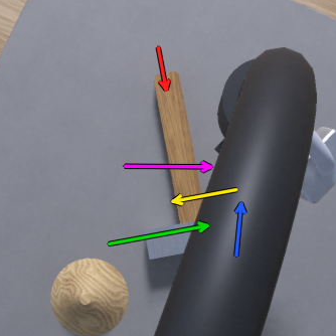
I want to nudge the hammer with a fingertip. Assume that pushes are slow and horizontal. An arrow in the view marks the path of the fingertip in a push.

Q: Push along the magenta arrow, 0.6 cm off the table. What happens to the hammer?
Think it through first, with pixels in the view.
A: The push goes from (125, 166) to (210, 166).
In the view, it goes mostly right.
The center of mass is at (191, 229).
The push's line passes above the center of mass.
Pushing right, above the center of mass, turns it clockwise.
Answer: It slides, and turns clockwise by about 35° (seen from above).
